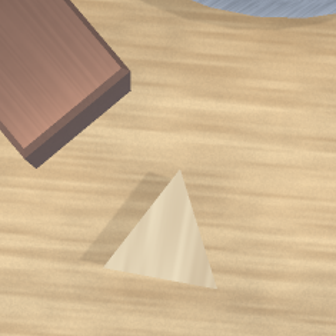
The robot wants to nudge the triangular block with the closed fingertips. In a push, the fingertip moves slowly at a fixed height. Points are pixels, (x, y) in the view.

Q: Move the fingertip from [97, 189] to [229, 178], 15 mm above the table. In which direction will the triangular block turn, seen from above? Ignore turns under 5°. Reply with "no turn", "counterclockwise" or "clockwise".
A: clockwise
